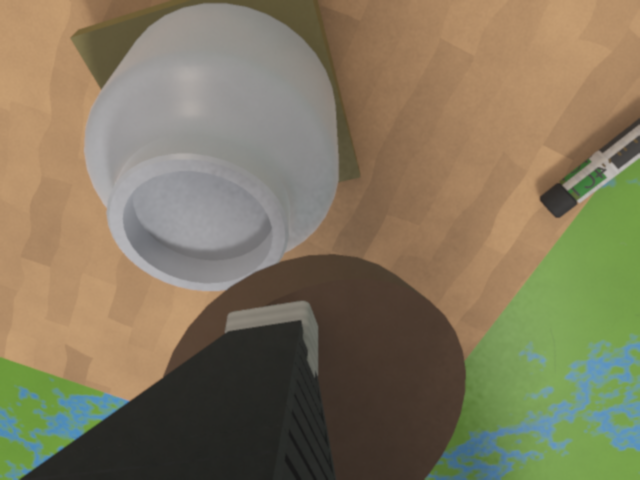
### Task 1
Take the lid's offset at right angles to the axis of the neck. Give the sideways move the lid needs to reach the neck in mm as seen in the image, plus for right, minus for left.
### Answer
-31.1 mm

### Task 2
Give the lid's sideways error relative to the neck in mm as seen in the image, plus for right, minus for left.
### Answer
+31.1 mm

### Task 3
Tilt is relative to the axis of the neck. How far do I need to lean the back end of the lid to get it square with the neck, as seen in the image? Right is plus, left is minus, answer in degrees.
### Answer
-16°

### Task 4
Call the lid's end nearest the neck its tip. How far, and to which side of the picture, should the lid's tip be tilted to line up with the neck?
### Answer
16° to the right

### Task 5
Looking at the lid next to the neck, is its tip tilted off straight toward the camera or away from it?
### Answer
Its tip is tilted off away from the camera.

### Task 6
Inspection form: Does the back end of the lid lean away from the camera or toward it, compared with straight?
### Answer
The back end leans 25° toward the camera.

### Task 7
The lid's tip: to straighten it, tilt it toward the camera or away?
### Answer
Toward, by 25°.

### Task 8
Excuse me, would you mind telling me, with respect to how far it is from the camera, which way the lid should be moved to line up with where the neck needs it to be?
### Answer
Farther from the camera
